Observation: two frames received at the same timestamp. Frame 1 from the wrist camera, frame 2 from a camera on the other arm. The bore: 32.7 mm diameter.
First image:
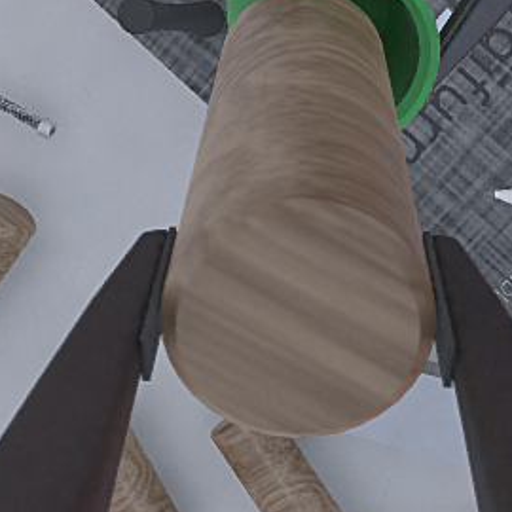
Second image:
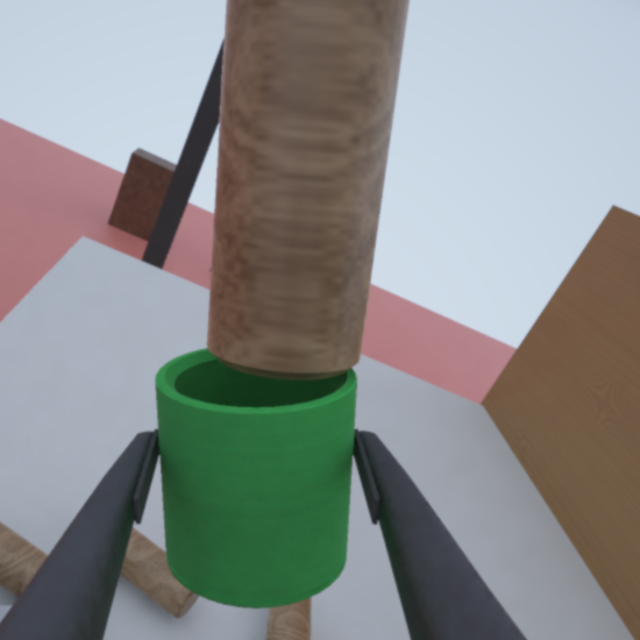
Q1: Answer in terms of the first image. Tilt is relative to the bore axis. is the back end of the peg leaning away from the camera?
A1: no
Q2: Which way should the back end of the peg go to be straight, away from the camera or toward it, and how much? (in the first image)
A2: Away from the camera, 2 degrees.
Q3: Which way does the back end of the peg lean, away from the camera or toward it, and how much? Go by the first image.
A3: Toward the camera, 2 degrees.
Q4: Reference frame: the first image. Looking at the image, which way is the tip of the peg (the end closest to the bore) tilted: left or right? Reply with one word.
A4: right
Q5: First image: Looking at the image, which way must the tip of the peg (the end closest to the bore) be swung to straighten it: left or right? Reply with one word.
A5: left
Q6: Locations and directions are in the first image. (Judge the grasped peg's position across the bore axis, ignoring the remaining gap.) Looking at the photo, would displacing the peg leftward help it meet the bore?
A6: No
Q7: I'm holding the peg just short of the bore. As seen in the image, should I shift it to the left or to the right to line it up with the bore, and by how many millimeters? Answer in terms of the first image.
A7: To the right, 6.5 mm
